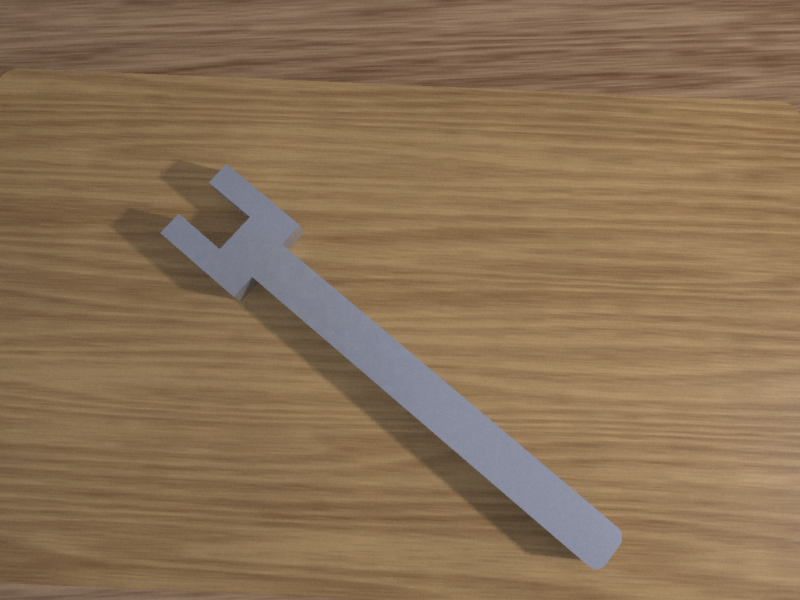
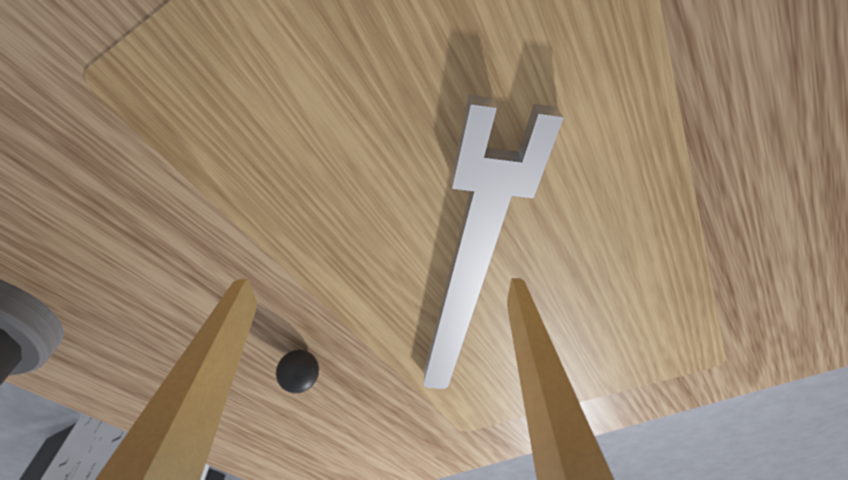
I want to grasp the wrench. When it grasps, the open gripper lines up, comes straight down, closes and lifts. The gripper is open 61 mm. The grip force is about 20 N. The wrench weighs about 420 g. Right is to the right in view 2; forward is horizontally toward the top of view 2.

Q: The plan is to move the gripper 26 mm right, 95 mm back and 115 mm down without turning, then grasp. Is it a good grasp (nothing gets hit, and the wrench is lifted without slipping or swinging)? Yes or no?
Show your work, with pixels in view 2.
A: Open fingertips: (398, 256) and (502, 256)
Their height above the table: 4 mm
Way in: clear.
The fingers overlap it by 7 mm from their tips.
Width at the pads: 19 mm
Once gripped, the pads press on it head-on.
Weight: about 420 g
Center of mass: (467, 269), 10 mm horizontally from the middle of where it's gripped
The pads can hold that.
Answer: Yes
